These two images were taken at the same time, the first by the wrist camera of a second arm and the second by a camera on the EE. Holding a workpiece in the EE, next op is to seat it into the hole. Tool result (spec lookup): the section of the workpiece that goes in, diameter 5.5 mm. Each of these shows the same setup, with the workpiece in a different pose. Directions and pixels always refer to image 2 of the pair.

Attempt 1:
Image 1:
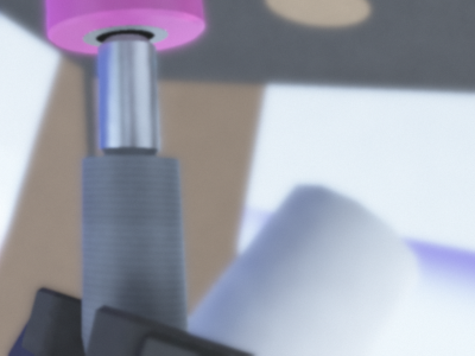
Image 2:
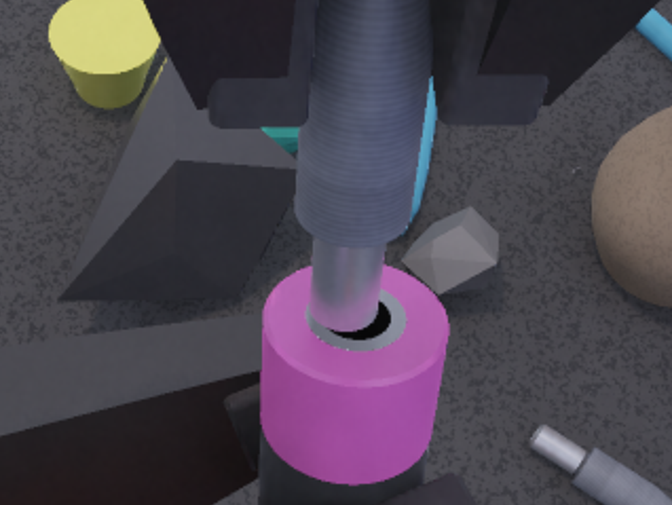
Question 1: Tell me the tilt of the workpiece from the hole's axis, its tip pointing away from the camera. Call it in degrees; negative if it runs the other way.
3
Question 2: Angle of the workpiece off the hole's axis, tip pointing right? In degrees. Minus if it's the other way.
0
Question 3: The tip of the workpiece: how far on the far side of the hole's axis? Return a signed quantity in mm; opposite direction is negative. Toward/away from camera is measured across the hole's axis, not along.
-1
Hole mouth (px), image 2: (355, 316)
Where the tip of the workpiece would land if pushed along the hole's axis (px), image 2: (342, 320)
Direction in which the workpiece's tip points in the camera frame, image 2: [0.00, 0.74, 0.67]
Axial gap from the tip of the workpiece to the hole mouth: 1 mm

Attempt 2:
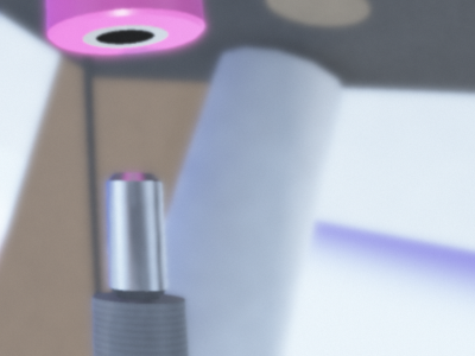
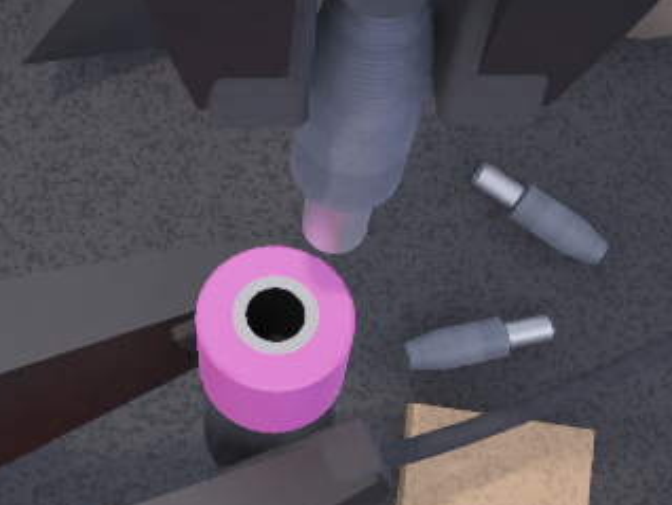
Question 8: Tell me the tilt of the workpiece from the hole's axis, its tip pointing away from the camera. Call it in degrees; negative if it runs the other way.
1
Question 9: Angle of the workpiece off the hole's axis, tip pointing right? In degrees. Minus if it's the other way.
-1
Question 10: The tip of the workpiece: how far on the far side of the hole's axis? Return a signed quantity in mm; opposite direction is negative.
3
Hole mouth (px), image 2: (275, 314)
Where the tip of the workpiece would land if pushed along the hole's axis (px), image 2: (323, 292)
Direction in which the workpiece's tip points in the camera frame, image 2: [-0.01, 0.45, 0.89]
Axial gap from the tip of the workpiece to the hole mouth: 12 mm

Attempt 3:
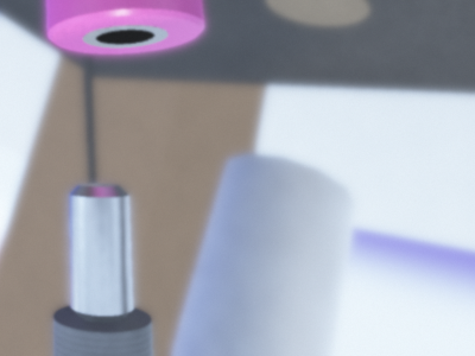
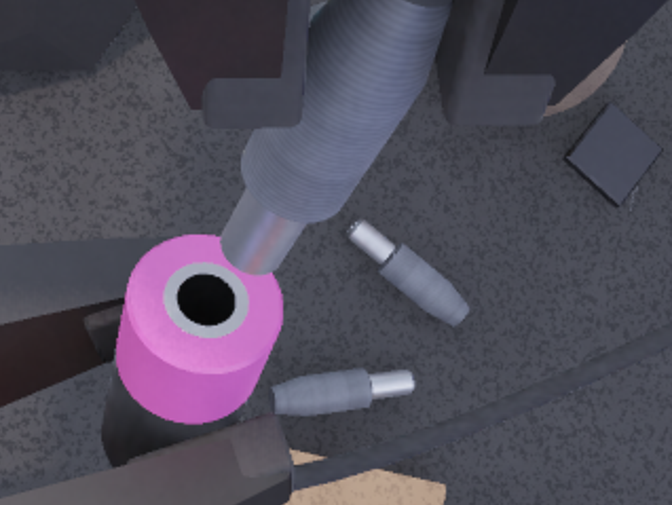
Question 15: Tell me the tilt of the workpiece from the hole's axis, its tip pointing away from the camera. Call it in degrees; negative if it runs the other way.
-4
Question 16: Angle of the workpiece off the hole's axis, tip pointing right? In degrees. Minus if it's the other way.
-7
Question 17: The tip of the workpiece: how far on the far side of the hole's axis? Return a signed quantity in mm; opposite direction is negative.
-2
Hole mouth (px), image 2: (206, 299)
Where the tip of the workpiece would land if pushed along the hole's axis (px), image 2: (221, 328)
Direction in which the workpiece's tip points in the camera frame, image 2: [-0.30, 0.53, 0.79]
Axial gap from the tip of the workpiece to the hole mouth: 14 mm
